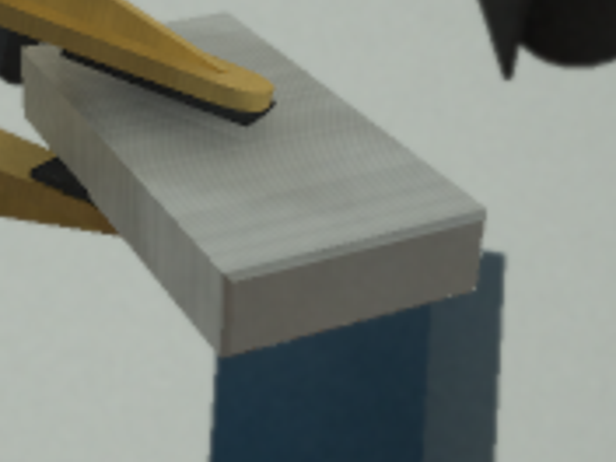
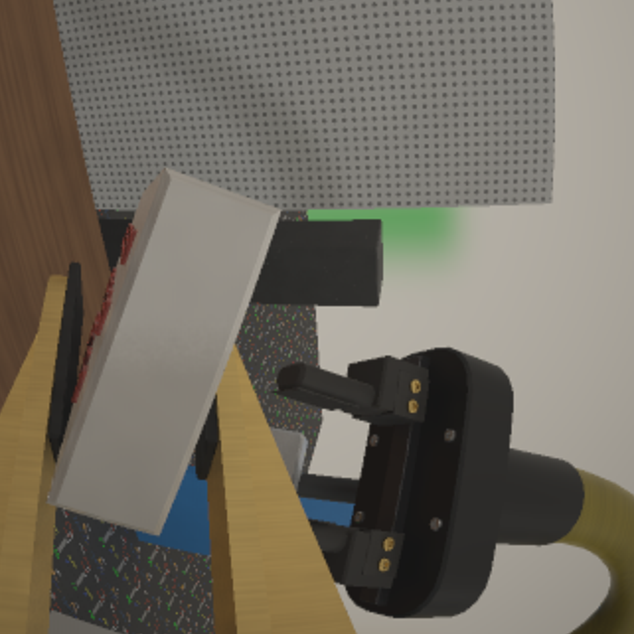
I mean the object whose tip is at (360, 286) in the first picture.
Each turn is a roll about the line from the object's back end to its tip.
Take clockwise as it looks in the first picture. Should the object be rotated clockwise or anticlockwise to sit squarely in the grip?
clockwise
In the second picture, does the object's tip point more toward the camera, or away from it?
away
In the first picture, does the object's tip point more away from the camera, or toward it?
toward
